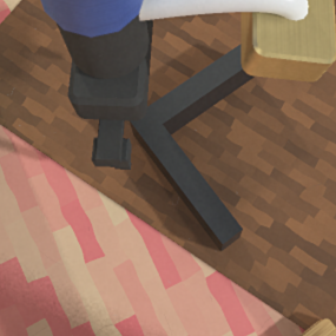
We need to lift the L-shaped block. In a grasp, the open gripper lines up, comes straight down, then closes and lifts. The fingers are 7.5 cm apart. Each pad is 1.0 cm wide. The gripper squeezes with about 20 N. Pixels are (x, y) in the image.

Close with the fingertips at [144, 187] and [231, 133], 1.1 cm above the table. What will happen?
It's held firmly, and lifts cleanly.
